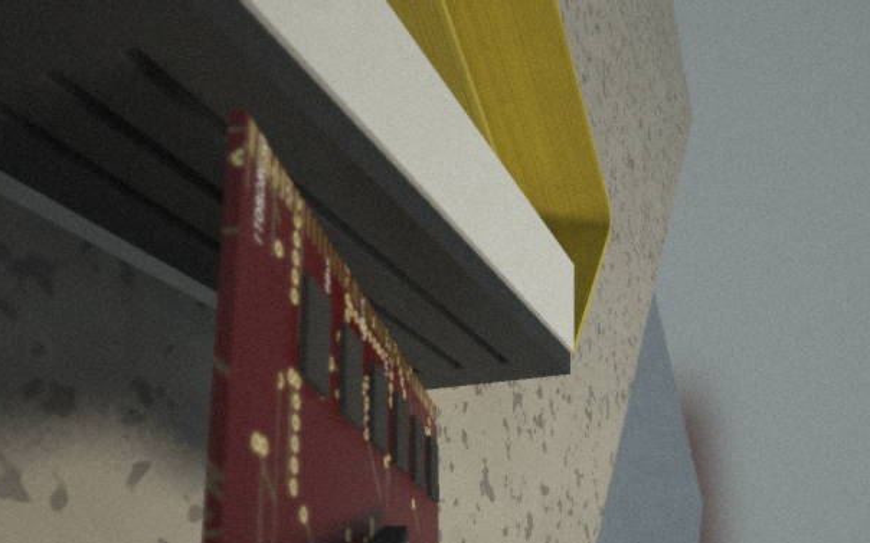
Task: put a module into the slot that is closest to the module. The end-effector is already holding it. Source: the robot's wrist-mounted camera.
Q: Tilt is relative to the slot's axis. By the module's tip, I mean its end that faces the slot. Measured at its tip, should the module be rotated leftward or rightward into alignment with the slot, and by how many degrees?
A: Rightward, 4°

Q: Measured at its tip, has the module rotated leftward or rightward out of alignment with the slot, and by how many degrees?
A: Leftward, 4°

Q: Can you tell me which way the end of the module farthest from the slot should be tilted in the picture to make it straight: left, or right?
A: Left

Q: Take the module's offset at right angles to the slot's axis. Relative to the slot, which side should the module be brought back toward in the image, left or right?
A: Right

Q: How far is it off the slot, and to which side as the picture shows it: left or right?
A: 1.0 mm to the left

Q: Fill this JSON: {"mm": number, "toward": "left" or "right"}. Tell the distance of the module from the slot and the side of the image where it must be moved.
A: {"mm": 1.0, "toward": "right"}

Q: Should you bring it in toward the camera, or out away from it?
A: Out away from it

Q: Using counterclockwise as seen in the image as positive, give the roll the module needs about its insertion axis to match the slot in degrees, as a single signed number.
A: 18

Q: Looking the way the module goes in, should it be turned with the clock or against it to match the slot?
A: Against it

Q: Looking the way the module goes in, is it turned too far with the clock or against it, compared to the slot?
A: With it
